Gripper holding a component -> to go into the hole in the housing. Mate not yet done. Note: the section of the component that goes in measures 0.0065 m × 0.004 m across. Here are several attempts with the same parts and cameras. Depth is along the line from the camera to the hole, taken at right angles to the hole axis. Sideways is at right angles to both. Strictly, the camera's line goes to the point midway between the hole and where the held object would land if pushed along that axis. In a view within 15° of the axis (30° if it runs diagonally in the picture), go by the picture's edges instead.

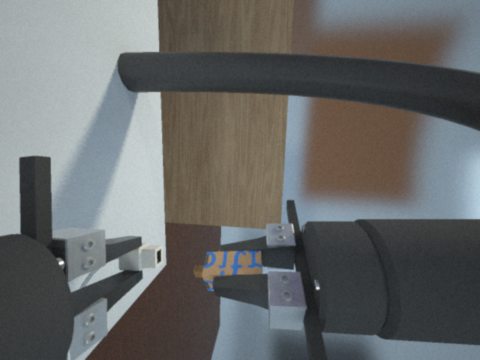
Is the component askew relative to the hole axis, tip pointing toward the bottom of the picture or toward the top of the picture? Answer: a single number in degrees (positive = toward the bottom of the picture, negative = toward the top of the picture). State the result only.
2

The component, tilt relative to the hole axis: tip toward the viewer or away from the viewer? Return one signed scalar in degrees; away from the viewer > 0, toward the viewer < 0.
1
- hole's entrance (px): (159, 256)
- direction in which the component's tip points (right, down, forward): [-0.99, 0.07, 0.12]

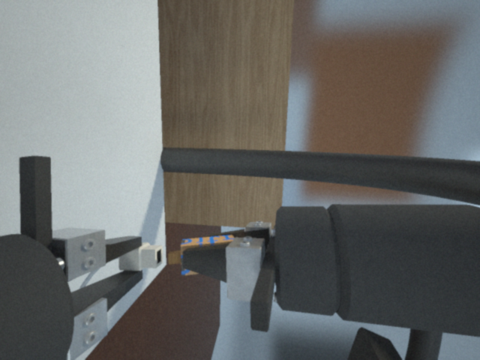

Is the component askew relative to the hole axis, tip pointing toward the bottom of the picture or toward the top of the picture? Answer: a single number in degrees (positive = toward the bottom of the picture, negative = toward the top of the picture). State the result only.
7

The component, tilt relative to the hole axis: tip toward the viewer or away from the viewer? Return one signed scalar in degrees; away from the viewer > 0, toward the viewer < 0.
-17
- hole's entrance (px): (159, 256)
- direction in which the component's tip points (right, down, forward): [-0.98, 0.04, -0.21]
